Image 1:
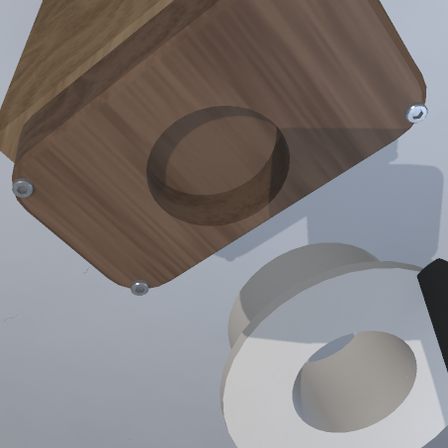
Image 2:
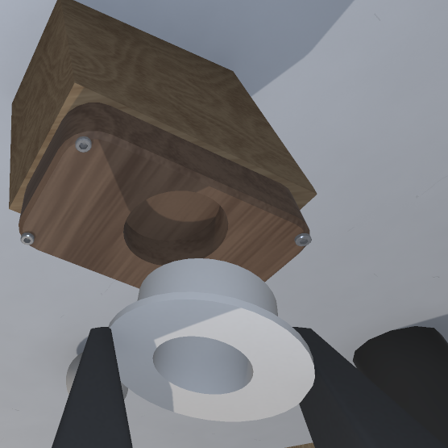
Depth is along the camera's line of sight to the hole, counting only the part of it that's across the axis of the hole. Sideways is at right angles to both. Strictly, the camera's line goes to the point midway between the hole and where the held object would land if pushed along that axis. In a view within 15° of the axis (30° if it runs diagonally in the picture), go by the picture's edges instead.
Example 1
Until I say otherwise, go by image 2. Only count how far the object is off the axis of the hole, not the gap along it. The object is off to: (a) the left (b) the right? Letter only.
b
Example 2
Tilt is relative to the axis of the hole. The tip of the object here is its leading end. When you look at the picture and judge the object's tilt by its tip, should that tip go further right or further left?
The tip should go further left.
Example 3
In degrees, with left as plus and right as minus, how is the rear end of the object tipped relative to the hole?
+11°
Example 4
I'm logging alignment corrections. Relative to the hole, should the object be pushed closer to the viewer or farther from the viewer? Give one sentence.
It should be pushed farther from the viewer.
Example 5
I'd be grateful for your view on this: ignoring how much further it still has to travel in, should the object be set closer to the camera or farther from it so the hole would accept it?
farther
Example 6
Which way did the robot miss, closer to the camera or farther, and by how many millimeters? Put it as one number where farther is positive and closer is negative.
-12 mm
